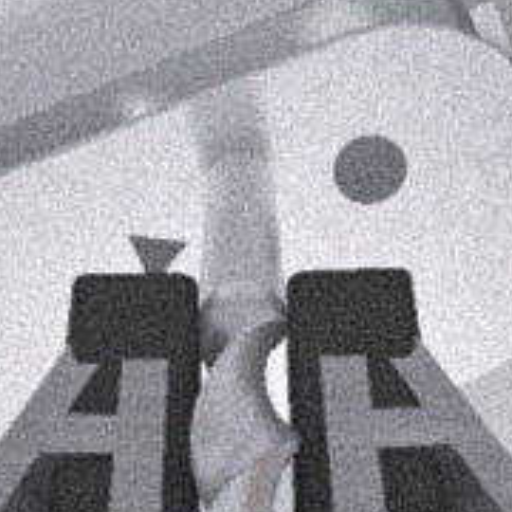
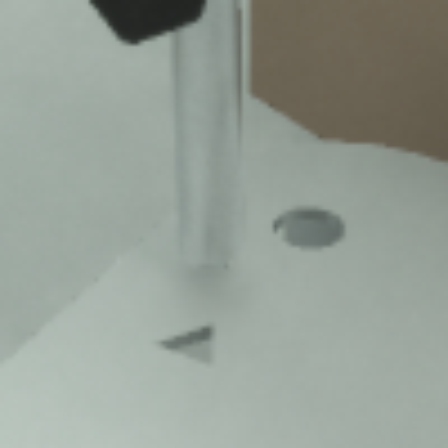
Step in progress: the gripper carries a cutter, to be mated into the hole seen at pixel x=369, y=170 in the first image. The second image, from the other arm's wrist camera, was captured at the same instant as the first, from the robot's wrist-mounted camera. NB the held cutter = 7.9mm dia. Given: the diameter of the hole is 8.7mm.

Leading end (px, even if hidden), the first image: (240, 183)
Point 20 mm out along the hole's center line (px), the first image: (394, 237)
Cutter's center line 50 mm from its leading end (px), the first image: (244, 397)
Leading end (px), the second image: (211, 253)
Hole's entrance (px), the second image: (309, 227)
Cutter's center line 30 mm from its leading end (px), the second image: (205, 22)
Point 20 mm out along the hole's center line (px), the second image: (314, 82)
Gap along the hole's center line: 2.5 mm
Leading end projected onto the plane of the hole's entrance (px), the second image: (210, 272)
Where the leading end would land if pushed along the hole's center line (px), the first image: (239, 175)

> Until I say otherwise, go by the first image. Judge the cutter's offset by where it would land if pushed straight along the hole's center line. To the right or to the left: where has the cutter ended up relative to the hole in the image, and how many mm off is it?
To the left, 14.9 mm

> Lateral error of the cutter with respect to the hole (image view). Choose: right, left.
Left

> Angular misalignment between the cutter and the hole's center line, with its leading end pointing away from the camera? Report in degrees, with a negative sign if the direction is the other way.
+2

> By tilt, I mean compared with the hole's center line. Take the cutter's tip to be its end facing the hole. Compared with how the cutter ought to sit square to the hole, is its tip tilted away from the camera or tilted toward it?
Away from the camera

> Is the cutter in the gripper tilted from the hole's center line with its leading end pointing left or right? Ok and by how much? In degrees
Right, 1°
